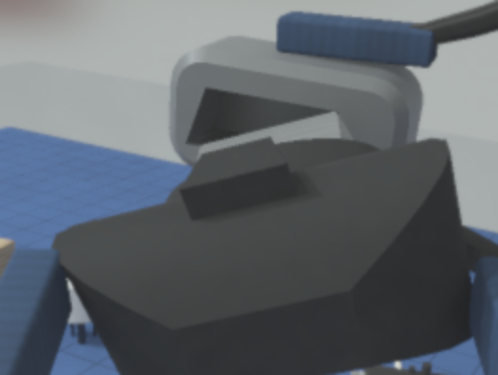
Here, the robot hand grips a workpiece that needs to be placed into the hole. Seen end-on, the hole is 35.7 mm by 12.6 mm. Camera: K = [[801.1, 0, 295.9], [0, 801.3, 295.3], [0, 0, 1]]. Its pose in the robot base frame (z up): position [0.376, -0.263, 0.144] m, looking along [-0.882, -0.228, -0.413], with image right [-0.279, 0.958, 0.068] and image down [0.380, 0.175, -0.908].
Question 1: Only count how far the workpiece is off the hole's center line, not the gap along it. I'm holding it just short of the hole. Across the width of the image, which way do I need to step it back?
To the left.
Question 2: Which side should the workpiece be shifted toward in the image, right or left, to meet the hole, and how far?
Left, 4.1 mm
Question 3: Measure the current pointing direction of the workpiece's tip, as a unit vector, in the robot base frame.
[-0.93, -0.30, 0.21]
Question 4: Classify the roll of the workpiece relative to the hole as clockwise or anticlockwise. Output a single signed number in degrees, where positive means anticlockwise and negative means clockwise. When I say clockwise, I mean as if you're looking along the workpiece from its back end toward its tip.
19.8
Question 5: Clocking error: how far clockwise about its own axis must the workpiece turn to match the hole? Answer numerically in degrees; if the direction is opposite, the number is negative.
19.8
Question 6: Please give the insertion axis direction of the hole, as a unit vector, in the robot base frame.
[-1.00, 0.00, 0.04]
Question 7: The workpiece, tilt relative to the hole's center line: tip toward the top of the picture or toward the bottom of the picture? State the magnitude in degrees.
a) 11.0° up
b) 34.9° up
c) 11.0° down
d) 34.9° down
a
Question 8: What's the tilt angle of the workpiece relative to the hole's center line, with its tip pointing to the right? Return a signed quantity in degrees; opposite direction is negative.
-17.0
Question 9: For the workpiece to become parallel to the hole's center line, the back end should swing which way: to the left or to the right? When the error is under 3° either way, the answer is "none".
left
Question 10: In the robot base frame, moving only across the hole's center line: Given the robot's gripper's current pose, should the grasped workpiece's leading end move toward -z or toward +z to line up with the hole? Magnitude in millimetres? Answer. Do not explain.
+z, 2.0 mm
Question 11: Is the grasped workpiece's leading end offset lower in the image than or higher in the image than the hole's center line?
lower
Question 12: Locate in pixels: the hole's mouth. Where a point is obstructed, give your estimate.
(268, 130)
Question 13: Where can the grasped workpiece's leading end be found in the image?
(275, 152)
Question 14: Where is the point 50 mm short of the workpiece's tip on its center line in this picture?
(273, 311)
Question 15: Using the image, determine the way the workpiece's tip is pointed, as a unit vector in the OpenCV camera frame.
[-0.02, -0.60, 0.80]
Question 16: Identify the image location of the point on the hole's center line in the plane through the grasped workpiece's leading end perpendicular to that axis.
(255, 139)
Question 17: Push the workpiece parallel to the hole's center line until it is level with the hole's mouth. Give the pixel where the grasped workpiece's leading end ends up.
(287, 142)
